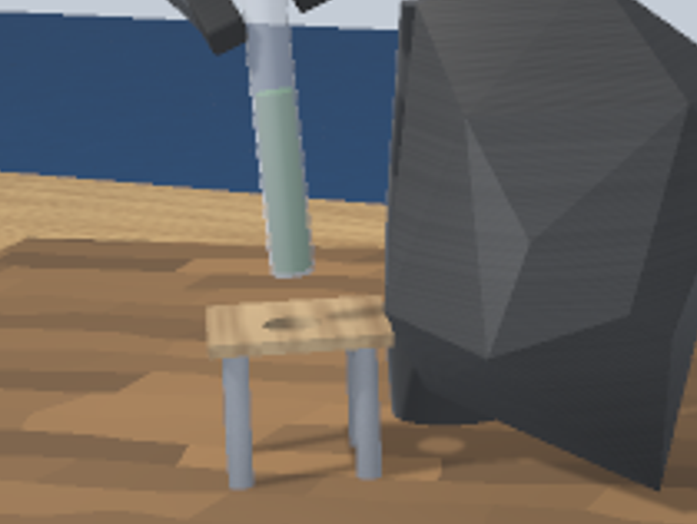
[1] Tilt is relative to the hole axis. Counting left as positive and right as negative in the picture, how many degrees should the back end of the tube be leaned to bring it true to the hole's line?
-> -4°
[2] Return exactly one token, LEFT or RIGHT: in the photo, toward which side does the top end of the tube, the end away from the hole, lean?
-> LEFT
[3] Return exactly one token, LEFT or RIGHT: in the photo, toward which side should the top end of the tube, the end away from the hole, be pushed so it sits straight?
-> RIGHT
